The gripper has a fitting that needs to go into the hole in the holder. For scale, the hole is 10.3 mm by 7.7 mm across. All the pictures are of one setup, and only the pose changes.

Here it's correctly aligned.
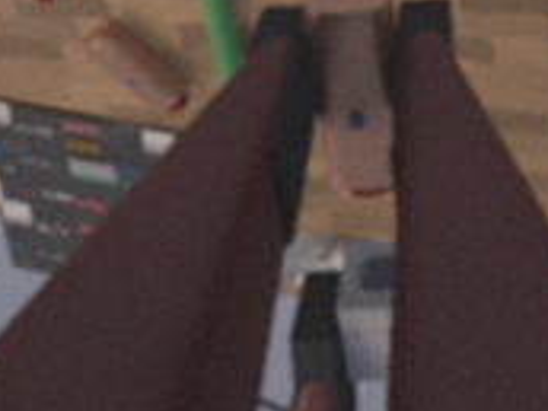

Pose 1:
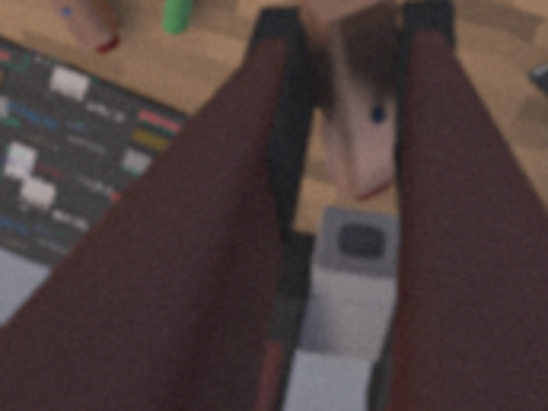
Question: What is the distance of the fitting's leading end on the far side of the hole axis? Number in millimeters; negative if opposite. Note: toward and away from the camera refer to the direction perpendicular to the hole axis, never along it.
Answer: 0.7

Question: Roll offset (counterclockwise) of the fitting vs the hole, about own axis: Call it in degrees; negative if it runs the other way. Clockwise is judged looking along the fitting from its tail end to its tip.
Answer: 31

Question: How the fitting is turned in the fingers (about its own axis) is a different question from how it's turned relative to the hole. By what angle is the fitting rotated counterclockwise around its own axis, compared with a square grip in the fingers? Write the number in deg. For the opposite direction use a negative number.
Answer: 31

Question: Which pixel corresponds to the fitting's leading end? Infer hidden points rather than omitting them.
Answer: (371, 183)

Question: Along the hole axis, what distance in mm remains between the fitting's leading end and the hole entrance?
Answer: 14.6 mm

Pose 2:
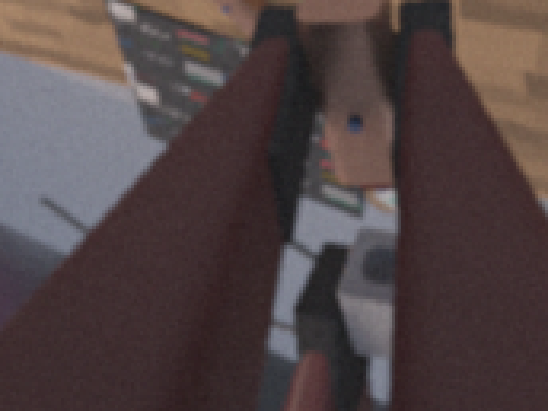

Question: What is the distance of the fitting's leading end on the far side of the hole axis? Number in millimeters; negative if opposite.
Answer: 2.1

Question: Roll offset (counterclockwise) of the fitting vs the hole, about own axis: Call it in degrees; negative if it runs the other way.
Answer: 8

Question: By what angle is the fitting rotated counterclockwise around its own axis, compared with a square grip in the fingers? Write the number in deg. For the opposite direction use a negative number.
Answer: -5

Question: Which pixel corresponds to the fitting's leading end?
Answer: (380, 174)

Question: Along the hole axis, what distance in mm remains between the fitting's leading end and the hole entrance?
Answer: 27.0 mm

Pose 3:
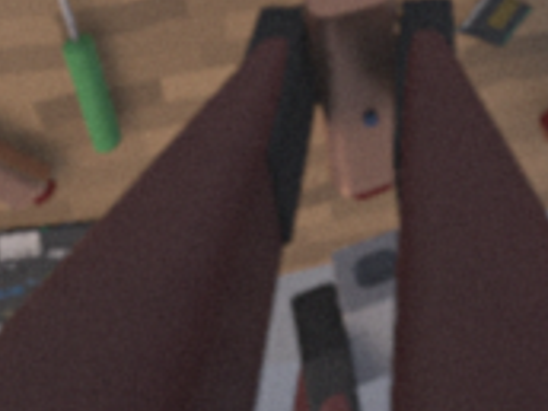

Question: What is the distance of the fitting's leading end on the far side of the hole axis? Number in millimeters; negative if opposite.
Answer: -2.8

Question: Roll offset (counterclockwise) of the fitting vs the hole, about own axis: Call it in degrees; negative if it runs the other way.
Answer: 0

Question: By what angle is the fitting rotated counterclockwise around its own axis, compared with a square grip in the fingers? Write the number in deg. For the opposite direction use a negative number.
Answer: 20

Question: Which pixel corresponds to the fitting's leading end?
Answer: (371, 183)

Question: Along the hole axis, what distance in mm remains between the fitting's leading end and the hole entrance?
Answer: 28.0 mm

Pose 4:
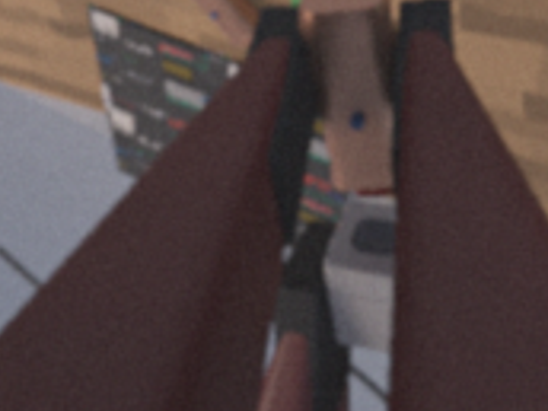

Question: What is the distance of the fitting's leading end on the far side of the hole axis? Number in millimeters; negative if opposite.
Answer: 3.4

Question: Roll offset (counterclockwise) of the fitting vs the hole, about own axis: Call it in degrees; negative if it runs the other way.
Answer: 13

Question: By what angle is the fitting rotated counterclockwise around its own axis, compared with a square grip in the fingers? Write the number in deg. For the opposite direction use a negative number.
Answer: 0

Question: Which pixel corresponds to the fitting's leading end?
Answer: (377, 183)

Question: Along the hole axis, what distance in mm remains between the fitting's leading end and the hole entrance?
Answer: 10.4 mm
